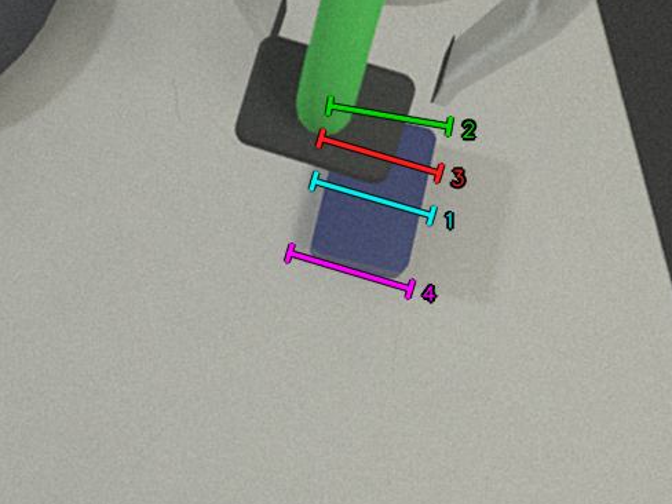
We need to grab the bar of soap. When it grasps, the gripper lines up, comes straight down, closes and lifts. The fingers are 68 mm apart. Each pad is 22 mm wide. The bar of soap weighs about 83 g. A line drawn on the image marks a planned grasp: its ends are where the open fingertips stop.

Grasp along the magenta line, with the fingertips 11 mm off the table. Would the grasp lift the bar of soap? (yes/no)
yes
